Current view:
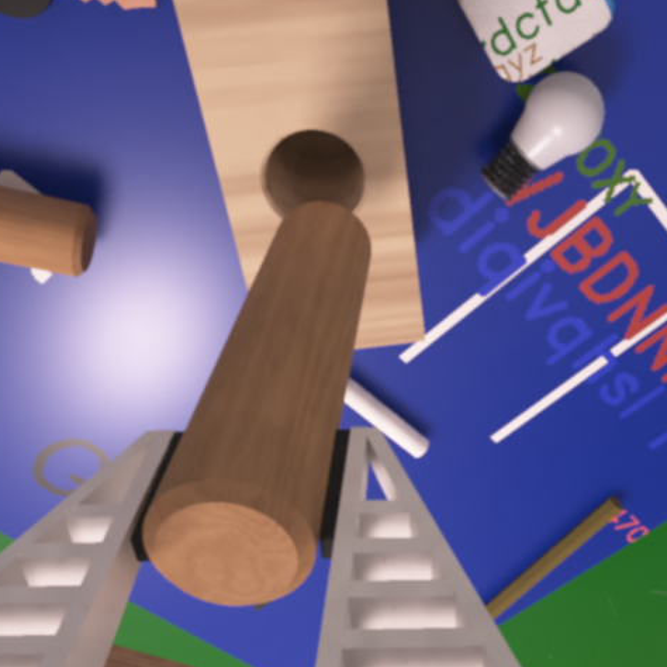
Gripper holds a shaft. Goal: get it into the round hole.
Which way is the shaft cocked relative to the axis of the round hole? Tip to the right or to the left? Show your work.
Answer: Tip at (324, 244)
50 mm back along its center line: (290, 353)
If it were straight, that would be at (315, 362)
The difference has a component of 25.7 px to the left
At about 5.67 px/mm, that's 25.7 / 5.67 = 4.5 mm
Its tail end leans asin(4.5 / 50) = 5° that way, so its tip points to the right
=> right
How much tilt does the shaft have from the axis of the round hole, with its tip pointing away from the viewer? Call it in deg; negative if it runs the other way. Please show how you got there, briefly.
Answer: Tip at (324, 244)
50 mm back along its center line: (290, 353)
If it were straight, that would be at (315, 362)
The difference has a component of 5.5 px toward the viewer
At about 4.69 px/mm, that's 5.5 / 4.69 = 1.2 mm
Its tail end leans asin(1.2 / 50) = 1° that way, so its tip points away from the viewer
=> 1
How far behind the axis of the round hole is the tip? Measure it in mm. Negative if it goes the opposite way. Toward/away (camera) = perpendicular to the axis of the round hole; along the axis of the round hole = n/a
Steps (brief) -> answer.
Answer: Tip at (324, 244), round hole at (315, 181)
Gap along the axis ≈ 15.7 mm
Pushed straight in, it lands at (326, 217)
Its miss has a component of 34.4 px away from the viewer
Scale that way ≈ 3.93 px/mm
Offset = 34.4 / 3.93 = 8.8 mm
=> 8.8
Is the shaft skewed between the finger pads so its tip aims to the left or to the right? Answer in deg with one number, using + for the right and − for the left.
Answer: 1
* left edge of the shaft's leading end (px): (285, 238)
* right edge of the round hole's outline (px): (364, 188)
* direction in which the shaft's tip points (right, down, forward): [-0.01, -0.56, 0.83]
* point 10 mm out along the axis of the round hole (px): (313, 196)
